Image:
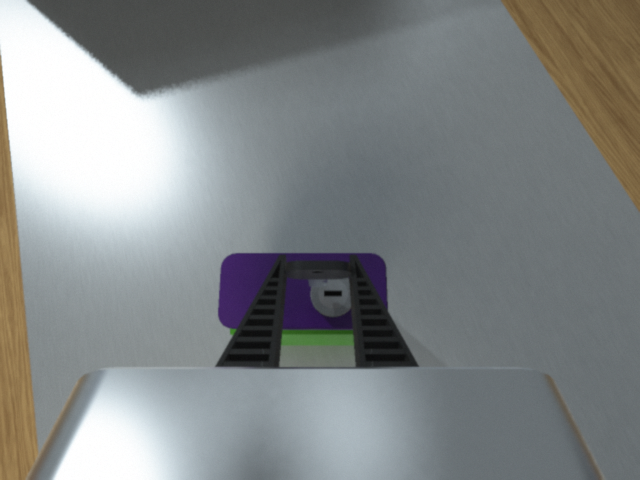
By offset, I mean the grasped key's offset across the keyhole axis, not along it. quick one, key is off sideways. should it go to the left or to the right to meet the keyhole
to the right
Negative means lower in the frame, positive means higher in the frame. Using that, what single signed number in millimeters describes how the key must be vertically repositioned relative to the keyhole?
-3 mm
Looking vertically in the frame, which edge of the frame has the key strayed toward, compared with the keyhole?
The top edge
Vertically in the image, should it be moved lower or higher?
Lower
